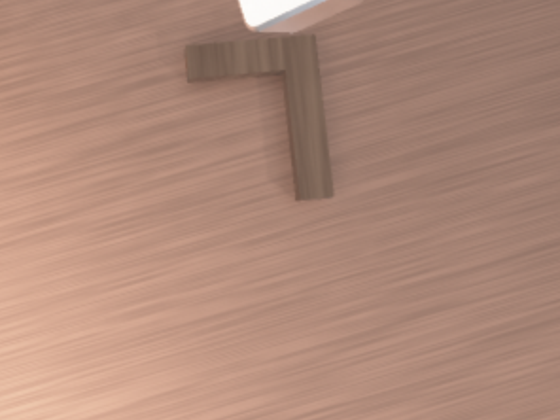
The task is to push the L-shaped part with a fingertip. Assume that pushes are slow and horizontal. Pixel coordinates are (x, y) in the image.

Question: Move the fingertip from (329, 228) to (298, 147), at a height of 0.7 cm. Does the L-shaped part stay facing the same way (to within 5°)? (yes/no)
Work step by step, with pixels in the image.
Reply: In the image, it goes mostly up.
The center of mass is at (278, 96).
The push's line passes through the center of mass.
Pushing up, through the center of mass, slides it with almost no turn.
Answer: yes
